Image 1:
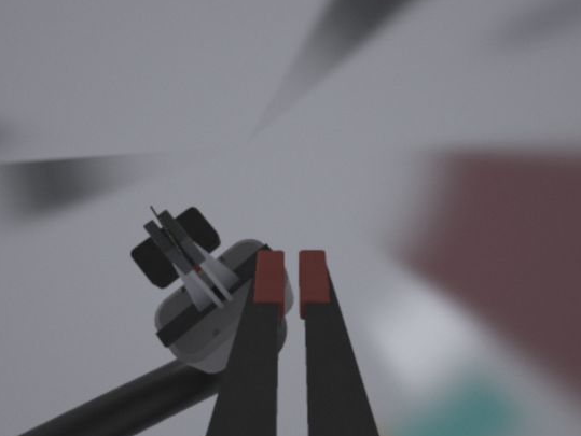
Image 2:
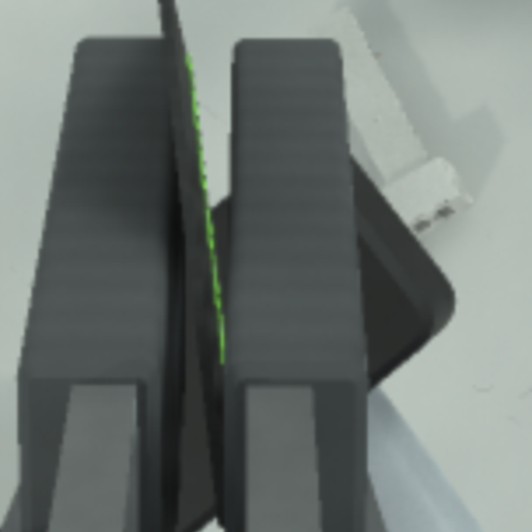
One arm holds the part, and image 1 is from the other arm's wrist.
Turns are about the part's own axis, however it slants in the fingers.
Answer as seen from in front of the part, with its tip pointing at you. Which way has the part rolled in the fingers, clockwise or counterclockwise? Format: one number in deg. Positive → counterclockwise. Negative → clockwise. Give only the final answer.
-7
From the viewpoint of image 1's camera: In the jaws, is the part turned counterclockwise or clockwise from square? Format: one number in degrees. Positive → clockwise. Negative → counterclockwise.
7
